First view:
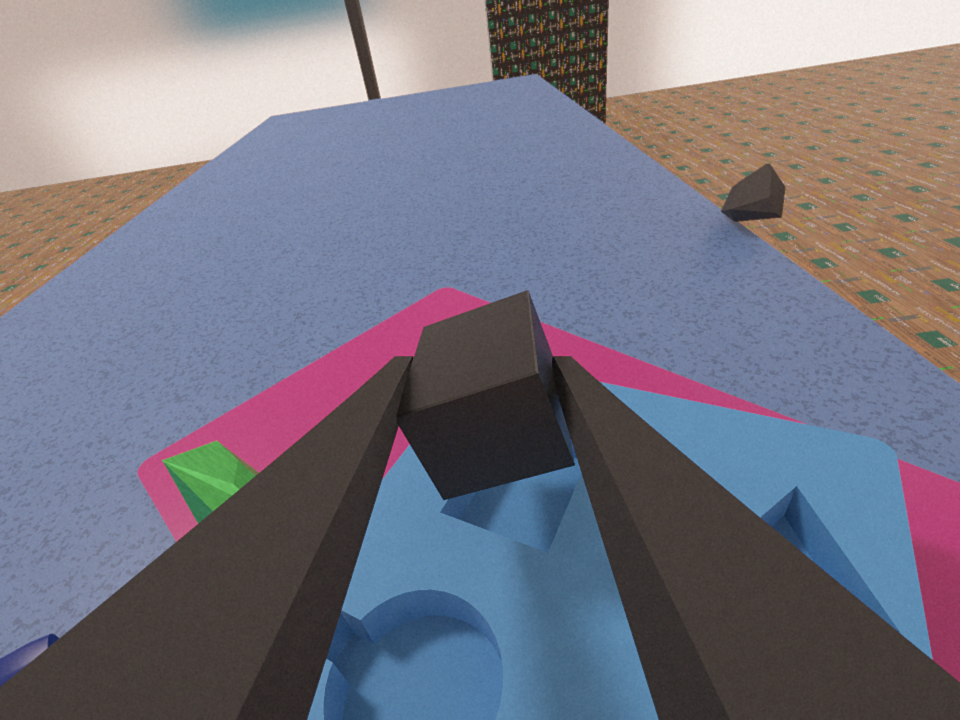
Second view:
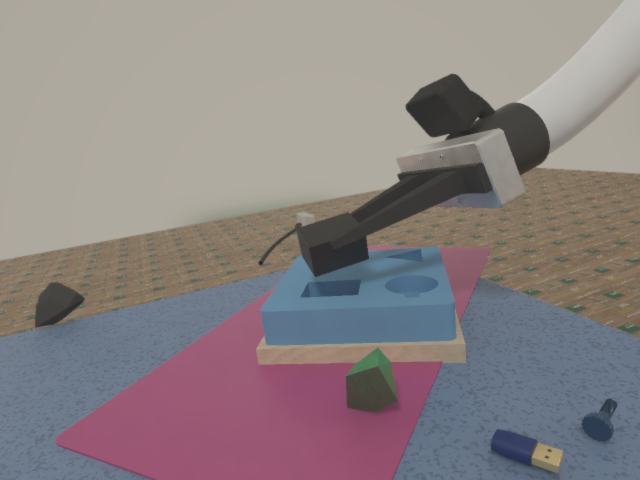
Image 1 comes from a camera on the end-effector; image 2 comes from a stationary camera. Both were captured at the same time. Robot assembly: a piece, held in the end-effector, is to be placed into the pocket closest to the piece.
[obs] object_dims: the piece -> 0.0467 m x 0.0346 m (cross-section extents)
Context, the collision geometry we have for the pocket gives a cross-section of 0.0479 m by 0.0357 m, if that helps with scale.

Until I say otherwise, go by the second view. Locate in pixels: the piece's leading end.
(334, 258)
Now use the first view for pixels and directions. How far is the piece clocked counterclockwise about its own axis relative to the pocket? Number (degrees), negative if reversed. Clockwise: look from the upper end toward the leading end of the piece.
27
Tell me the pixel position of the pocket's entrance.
(522, 471)
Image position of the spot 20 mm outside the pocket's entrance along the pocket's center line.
(517, 429)
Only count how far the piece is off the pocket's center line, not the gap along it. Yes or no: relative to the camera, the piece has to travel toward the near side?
No
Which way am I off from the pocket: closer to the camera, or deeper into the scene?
Closer to the camera.
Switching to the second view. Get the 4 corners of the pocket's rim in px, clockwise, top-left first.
(308, 282), (361, 279), (358, 295), (299, 297)
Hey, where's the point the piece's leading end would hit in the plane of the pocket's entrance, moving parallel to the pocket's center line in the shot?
(338, 288)
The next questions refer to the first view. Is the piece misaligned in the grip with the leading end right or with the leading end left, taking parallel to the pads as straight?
Right
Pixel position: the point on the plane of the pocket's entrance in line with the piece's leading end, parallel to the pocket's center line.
(514, 484)
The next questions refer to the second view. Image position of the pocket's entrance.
(331, 288)
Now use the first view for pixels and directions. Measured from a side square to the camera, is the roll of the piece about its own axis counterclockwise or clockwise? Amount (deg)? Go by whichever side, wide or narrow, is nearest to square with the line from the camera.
Clockwise, 15°
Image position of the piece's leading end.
(507, 426)
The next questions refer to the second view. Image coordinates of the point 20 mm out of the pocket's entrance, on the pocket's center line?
(329, 265)
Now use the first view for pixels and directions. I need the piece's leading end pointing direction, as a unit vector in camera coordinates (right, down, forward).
[0.37, 0.81, 0.46]
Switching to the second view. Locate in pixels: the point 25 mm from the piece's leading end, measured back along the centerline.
(330, 232)
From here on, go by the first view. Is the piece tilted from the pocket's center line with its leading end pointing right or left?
Right
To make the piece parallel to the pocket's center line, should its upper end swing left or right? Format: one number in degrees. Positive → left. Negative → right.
-14
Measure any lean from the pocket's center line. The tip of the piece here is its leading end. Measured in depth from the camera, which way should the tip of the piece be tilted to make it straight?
Away from the camera
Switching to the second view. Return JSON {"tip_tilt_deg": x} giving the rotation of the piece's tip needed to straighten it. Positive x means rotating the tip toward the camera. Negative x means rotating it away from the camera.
{"tip_tilt_deg": 16}
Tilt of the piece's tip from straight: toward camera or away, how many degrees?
Away, 16°
